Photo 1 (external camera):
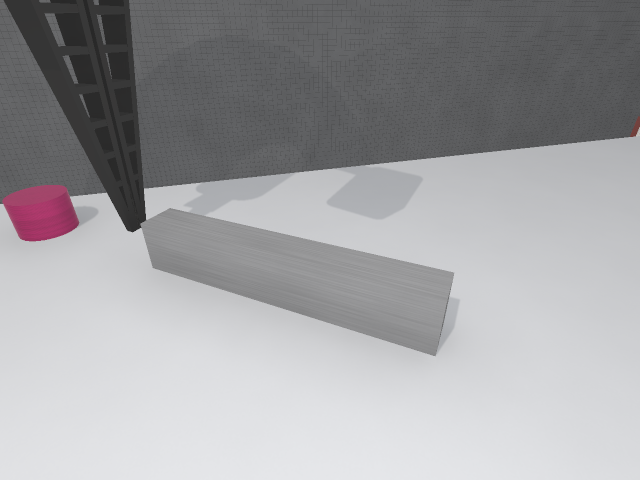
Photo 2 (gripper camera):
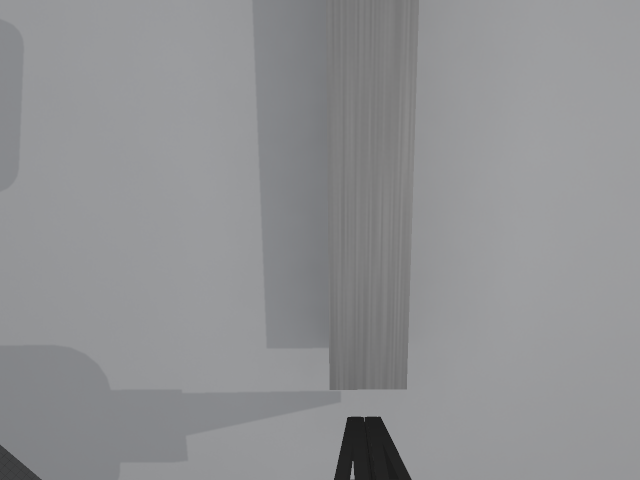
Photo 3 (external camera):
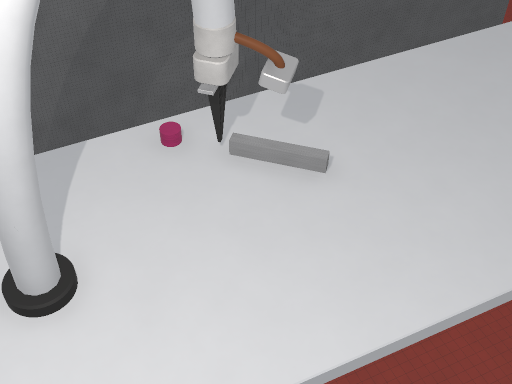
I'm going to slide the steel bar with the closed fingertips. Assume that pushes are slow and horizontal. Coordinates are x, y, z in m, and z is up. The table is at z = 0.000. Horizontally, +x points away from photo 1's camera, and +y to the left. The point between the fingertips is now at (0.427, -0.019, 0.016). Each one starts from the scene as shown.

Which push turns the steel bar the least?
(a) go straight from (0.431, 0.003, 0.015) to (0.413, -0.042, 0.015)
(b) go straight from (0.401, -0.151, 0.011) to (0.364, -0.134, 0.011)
(a)
